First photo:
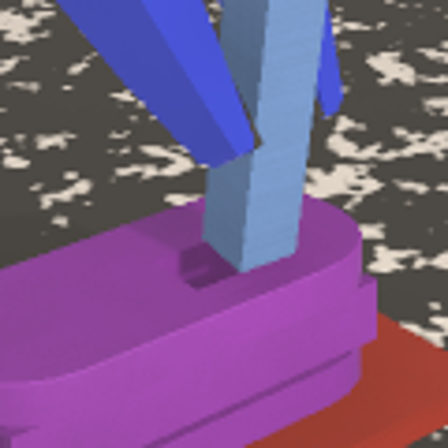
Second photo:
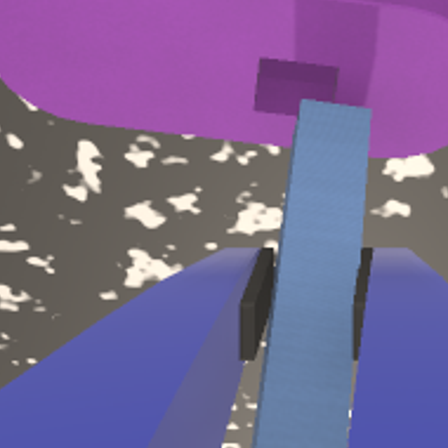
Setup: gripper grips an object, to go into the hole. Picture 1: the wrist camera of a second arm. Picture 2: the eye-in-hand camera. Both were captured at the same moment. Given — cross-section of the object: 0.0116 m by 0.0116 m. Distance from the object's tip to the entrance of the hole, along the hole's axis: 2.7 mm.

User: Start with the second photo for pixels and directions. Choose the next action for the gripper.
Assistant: Tilt the object's back end 10° toward the camera, pivoting on its leading end. Turn it 3° counterclockwise, as seen from its back end. Shift the object 6.6 mm left and 3.9 mm toward the camera. Then guide it straight in.
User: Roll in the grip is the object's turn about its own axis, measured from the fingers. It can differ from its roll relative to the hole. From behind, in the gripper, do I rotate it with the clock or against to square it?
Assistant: against
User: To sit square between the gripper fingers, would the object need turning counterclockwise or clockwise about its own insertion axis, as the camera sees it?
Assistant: Counterclockwise
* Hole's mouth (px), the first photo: [205, 263]
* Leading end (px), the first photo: [248, 245]
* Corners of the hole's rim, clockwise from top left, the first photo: [151, 261], [212, 238], [258, 265], [197, 290]
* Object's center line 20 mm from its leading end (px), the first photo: [258, 148]
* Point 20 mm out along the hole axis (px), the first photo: [201, 159]
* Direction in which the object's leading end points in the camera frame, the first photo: [-0.13, 0.83, 0.54]
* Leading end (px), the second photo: [331, 122]
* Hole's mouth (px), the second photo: [295, 89]
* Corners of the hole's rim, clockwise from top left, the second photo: [259, 57], [339, 67], [330, 120], [253, 111]
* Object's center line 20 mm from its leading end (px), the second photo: [319, 236]
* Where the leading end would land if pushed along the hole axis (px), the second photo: [332, 109]
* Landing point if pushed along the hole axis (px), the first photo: [248, 259]
